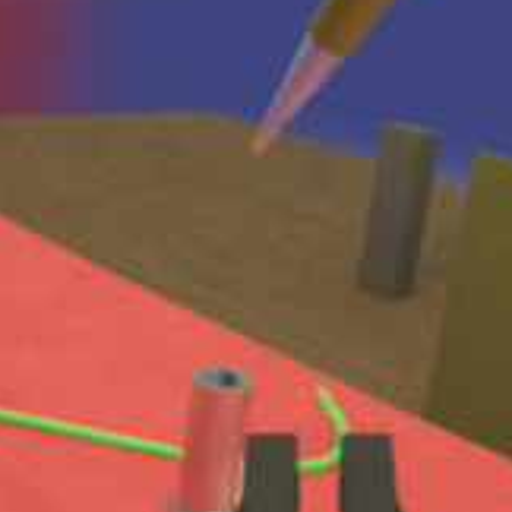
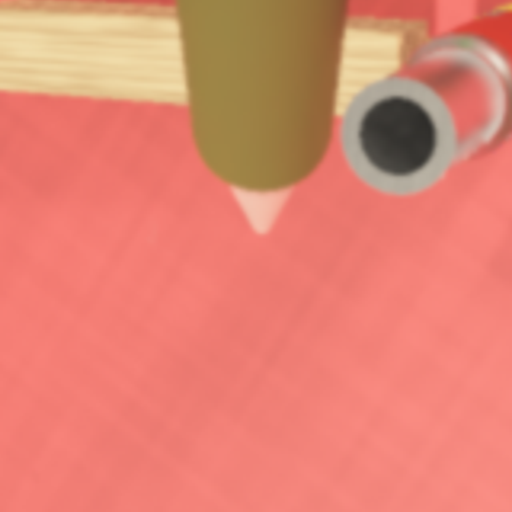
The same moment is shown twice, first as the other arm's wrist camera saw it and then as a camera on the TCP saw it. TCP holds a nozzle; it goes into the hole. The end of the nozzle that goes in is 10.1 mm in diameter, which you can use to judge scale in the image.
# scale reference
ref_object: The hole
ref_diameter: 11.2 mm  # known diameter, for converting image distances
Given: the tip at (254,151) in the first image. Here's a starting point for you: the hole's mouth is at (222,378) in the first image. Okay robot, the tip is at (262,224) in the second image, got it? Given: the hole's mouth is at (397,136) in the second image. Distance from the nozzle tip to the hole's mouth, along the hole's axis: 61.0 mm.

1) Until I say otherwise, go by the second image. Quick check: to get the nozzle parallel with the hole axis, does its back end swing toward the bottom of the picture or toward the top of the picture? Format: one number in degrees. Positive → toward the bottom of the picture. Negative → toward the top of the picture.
25

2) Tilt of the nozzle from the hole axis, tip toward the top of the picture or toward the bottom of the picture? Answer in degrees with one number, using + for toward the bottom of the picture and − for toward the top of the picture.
25

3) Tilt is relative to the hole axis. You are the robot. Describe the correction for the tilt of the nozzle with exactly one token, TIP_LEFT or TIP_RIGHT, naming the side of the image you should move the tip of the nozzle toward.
TIP_RIGHT

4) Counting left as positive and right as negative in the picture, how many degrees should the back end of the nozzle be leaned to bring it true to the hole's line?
16°

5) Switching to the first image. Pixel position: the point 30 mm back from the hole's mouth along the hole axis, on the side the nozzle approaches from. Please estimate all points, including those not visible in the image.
(237,270)

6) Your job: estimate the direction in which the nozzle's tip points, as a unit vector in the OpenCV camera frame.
[-0.51, 0.71, 0.48]

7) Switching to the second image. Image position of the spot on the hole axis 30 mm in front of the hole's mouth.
(340,173)

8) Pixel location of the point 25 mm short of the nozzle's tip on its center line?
(262,160)

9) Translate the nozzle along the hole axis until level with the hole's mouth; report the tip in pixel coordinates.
(397,137)

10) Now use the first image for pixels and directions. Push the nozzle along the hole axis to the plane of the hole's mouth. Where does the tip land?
(222,378)
